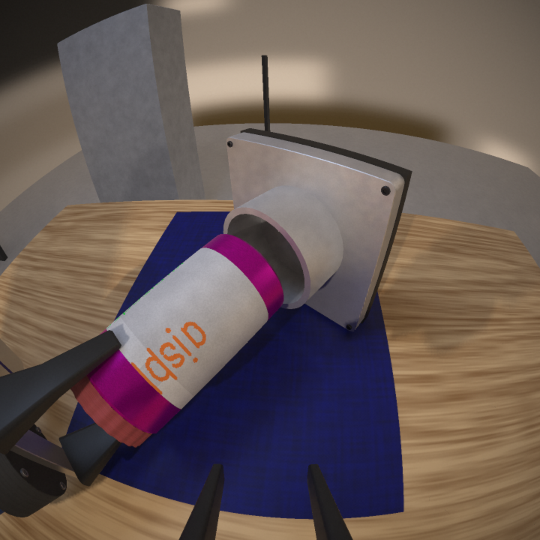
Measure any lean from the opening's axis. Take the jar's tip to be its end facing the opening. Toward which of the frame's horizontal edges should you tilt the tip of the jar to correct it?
Toward the bottom edge
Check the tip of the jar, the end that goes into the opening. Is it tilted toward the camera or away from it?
Toward the camera
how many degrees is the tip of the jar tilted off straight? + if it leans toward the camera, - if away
+3°
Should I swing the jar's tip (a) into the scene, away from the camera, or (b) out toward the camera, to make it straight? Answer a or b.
a
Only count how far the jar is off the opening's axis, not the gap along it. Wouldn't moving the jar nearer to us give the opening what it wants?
Yes
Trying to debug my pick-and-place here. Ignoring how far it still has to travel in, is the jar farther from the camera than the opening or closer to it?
Farther
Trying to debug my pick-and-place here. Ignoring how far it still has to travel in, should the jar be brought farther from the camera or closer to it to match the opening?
Closer
